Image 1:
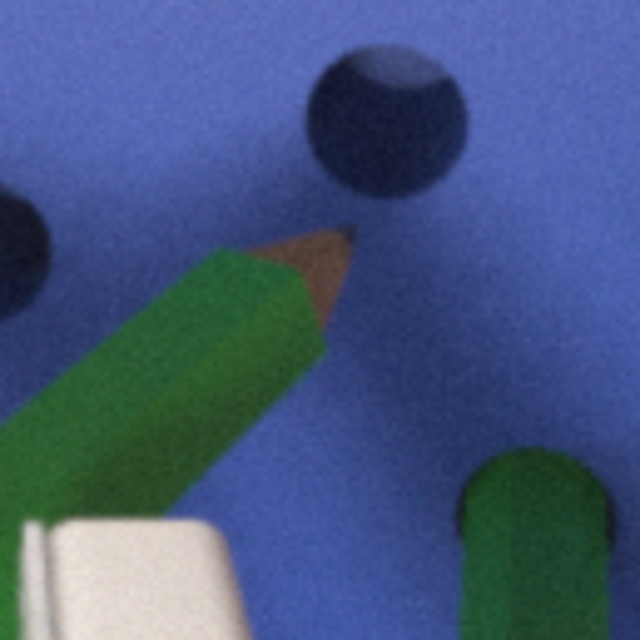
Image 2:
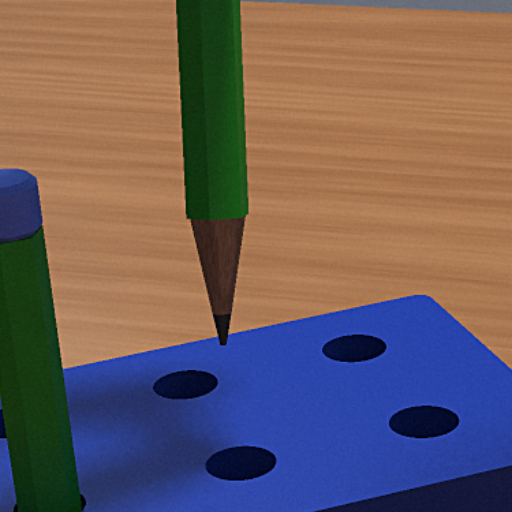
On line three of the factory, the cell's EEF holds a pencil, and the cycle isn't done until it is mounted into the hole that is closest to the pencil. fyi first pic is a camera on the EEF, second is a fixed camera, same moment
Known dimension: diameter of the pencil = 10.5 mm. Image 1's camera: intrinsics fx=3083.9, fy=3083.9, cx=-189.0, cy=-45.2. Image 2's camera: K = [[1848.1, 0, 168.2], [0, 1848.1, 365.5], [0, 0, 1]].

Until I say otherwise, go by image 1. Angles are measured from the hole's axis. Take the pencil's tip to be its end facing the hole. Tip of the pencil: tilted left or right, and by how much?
Right by 14°
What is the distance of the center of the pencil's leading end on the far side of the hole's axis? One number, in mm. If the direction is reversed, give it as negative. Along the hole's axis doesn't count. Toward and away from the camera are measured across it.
1.3
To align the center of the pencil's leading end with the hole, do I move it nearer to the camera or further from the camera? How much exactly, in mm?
1.3 mm nearer
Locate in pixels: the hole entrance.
(386, 122)
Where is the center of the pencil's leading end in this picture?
(353, 230)
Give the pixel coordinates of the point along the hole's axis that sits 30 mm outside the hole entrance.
(363, 257)
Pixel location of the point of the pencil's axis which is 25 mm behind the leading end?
(225, 345)
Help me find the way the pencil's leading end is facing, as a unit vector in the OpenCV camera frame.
[0.46, -0.20, 0.86]
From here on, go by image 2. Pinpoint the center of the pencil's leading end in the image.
(223, 344)
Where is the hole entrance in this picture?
(240, 463)
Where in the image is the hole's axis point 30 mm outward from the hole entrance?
(225, 299)
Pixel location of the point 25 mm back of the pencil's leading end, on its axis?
(216, 191)
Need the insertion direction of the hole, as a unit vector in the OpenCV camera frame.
[0.10, 0.90, 0.43]
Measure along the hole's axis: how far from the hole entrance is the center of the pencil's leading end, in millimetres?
21.5 mm
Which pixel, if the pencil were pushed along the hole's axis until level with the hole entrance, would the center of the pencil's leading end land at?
(234, 460)
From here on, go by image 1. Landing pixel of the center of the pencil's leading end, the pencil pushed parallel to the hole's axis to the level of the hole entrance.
(370, 136)
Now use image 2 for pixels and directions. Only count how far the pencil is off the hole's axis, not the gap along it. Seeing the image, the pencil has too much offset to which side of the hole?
The left
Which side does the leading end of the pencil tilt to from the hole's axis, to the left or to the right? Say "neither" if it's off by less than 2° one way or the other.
left
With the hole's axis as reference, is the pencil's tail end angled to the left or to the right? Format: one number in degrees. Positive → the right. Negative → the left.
3
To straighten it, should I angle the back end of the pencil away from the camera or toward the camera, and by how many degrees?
Toward the camera, 14 degrees
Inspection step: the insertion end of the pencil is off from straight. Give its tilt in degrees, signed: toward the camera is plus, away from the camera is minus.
14°
